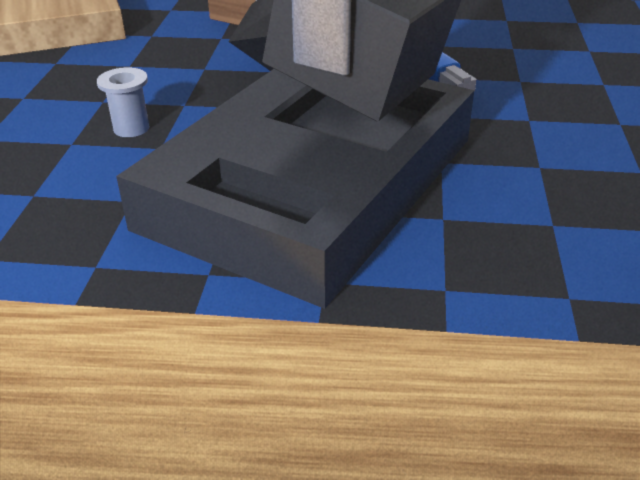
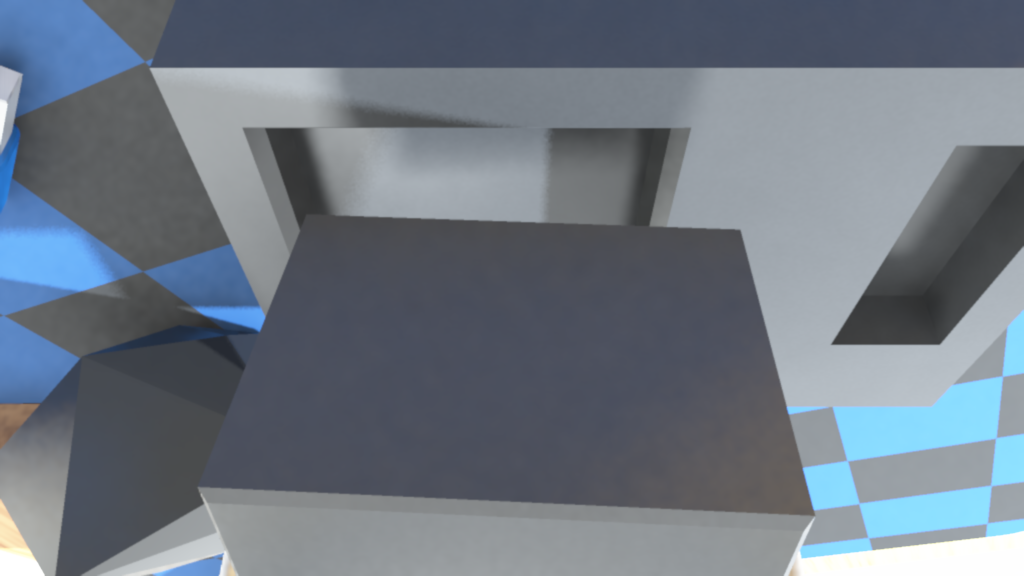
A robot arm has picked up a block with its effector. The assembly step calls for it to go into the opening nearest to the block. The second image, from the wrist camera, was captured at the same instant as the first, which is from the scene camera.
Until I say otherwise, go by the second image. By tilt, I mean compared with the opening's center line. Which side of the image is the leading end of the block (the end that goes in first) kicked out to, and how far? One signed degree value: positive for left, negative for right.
-3.2°
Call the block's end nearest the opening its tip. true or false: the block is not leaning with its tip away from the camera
false
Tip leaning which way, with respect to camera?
Away from the camera.
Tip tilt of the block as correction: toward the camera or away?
As correction, the tip should be tilted 13.4° toward the camera.
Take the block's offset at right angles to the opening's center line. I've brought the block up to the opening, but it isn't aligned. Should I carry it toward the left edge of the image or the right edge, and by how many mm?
The left edge, 6.8 mm
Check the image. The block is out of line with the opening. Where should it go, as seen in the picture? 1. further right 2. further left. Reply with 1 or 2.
2
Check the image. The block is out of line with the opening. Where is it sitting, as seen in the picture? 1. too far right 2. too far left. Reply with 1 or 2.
1
